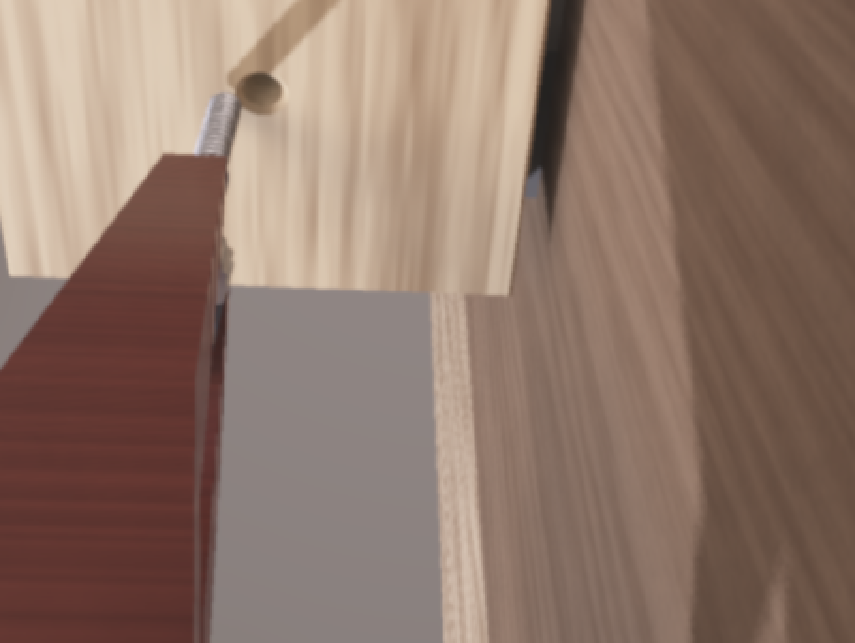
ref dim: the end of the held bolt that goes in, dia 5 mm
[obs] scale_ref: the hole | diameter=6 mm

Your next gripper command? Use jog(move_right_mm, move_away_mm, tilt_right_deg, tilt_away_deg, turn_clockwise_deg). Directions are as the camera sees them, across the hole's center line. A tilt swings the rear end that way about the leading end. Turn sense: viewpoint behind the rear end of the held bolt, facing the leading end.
jog(4.8, -1.7, 1, 4, 0)
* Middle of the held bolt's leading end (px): [225, 104]
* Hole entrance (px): [261, 93]
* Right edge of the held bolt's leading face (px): [242, 108]
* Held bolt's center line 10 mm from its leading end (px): [214, 145]
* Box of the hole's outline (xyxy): [241, 77, 282, 109]
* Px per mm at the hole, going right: 6.8
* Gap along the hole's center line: 2.0 mm
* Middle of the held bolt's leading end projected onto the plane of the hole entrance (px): [227, 96]
